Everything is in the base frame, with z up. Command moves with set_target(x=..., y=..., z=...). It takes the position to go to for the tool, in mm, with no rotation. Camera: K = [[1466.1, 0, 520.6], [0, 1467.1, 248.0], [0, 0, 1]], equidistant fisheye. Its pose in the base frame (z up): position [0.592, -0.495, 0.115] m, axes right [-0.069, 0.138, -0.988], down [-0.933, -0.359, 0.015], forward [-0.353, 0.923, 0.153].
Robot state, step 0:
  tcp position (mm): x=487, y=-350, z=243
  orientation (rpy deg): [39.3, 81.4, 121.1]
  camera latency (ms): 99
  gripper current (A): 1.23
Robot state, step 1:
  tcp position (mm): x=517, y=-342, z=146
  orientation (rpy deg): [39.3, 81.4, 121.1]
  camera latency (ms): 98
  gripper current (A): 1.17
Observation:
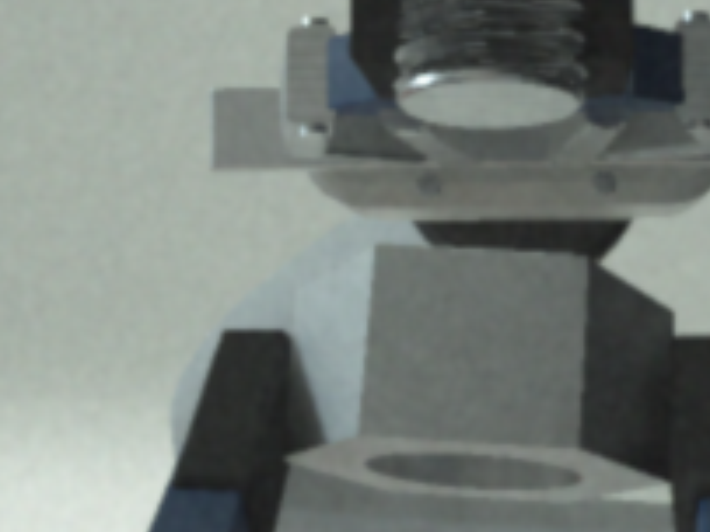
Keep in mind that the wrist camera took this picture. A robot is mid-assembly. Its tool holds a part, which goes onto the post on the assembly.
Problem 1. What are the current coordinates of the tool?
x=517, y=-342, z=146
